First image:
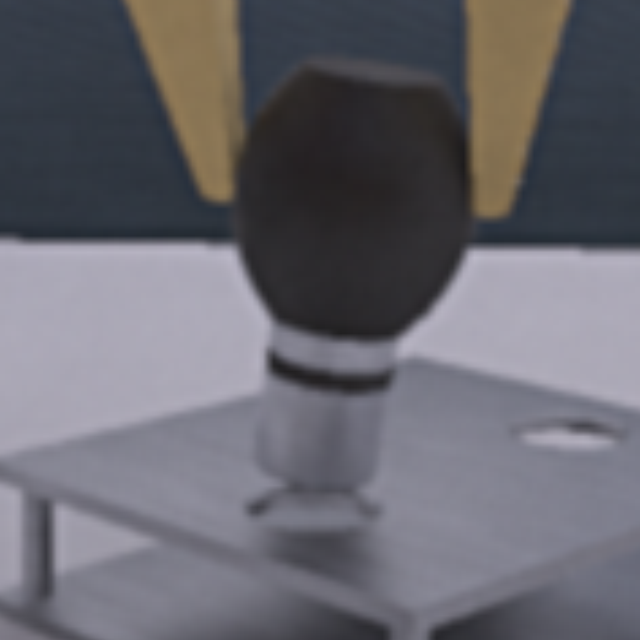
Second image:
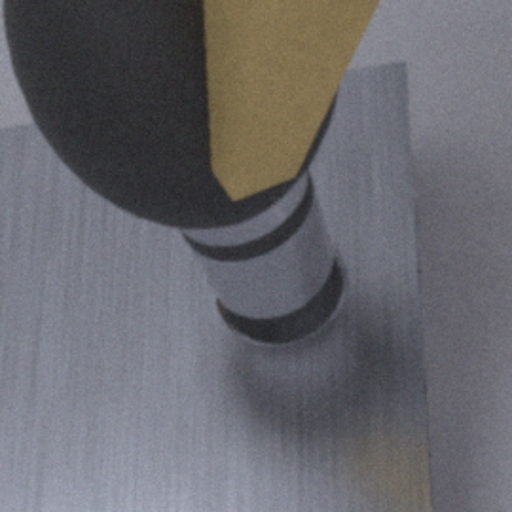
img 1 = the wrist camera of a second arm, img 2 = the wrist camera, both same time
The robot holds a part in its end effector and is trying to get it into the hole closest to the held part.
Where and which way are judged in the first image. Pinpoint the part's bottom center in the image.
(314, 468)
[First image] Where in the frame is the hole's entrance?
(313, 506)
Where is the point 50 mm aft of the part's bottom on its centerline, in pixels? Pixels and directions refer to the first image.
(365, 129)
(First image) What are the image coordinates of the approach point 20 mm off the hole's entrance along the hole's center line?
(315, 372)
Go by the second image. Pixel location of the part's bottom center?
(272, 267)
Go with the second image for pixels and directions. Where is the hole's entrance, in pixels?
(280, 285)
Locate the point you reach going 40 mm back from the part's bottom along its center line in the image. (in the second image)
(178, 47)
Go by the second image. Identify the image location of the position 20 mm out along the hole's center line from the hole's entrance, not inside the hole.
(252, 212)
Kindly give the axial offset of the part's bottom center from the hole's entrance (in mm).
5.7 mm
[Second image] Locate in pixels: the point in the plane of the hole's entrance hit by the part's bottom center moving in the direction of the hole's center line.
(279, 285)
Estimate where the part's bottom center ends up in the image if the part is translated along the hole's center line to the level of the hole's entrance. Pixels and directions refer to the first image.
(313, 506)
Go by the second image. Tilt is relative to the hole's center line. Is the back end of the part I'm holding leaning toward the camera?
No.
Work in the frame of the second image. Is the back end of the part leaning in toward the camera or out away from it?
away
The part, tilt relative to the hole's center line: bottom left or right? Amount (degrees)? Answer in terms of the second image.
right, 1°
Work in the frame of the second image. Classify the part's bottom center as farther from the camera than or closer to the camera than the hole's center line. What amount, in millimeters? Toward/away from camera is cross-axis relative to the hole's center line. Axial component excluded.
0.0 mm
